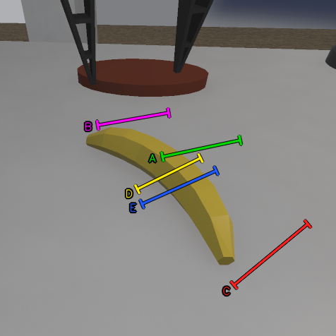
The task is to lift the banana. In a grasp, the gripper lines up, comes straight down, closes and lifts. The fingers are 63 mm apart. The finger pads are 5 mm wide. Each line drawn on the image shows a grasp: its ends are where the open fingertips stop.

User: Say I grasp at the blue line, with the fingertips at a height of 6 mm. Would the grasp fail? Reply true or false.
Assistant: false
